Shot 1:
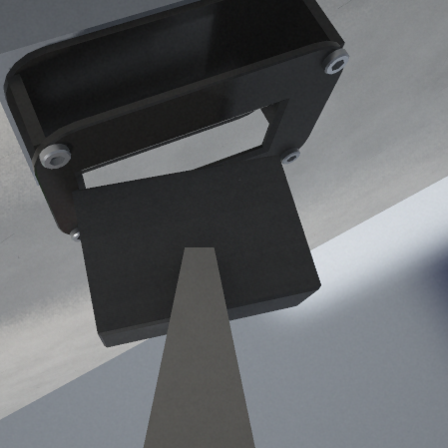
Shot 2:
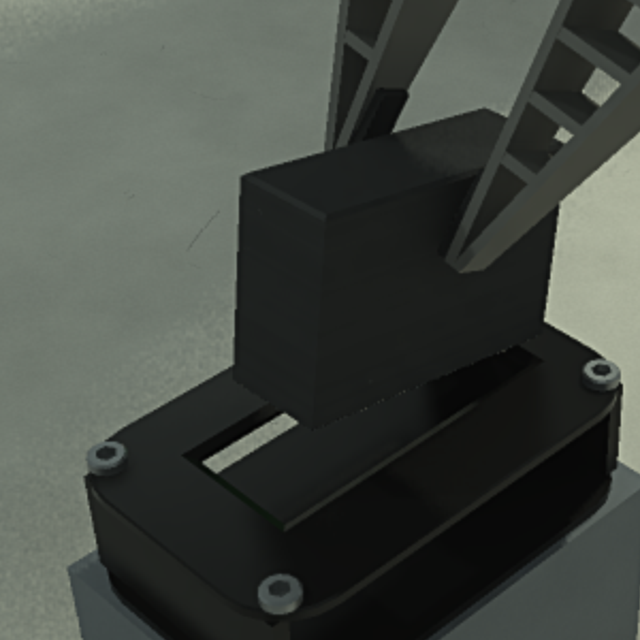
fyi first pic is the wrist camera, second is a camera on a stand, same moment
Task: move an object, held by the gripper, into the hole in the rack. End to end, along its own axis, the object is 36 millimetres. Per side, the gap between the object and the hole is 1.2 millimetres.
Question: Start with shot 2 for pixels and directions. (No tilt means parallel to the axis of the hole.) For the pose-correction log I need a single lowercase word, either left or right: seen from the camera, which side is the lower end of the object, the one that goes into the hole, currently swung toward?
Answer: left
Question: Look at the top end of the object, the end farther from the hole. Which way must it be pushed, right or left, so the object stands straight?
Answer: Left
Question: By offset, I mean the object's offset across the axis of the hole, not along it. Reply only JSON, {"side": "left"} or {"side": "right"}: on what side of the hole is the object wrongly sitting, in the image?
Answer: {"side": "right"}
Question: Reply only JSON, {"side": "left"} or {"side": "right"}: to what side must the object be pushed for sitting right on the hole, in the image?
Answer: {"side": "left"}
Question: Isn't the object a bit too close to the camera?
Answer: No
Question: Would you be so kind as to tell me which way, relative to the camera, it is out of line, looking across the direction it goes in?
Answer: Away from the camera
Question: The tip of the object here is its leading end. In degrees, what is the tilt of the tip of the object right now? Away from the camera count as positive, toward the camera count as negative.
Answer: -9°
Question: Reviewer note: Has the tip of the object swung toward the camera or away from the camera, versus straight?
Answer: The tip has swung 9° toward the camera.
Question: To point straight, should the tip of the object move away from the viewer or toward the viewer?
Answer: away
